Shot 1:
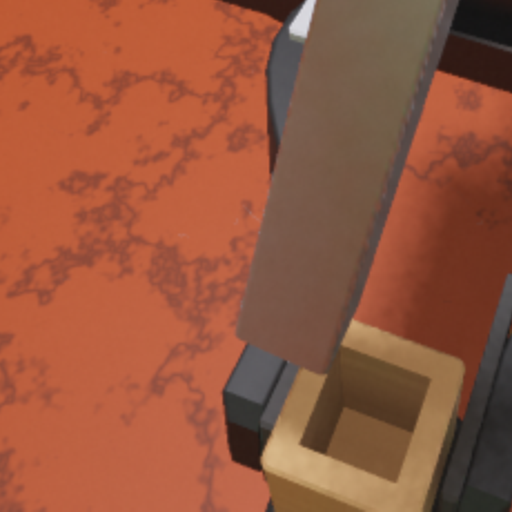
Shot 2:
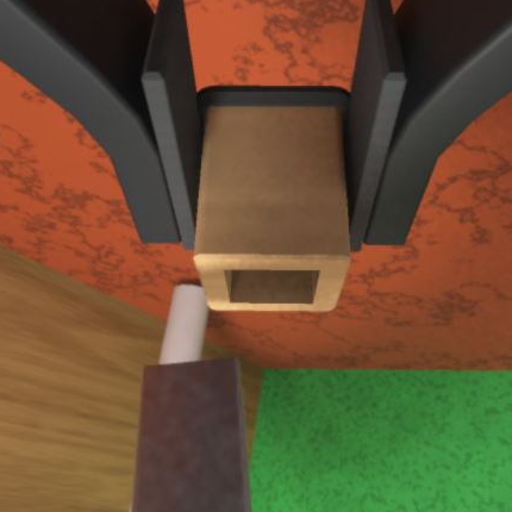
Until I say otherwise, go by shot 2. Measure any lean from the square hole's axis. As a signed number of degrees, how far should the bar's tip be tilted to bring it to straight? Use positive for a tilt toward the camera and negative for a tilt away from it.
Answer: +19°

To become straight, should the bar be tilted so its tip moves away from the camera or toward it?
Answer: It should be tilted so its tip moves toward the camera.

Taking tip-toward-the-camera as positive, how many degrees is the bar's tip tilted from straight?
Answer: -19 degrees

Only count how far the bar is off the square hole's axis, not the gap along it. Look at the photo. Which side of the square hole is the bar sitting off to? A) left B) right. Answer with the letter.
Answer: A

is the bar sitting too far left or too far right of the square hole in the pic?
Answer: too far left

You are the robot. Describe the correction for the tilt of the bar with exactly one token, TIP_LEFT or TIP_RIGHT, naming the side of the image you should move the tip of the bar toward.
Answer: TIP_RIGHT

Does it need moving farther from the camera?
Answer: Yes.

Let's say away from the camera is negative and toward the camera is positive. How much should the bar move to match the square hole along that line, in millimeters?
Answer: -1.6 mm
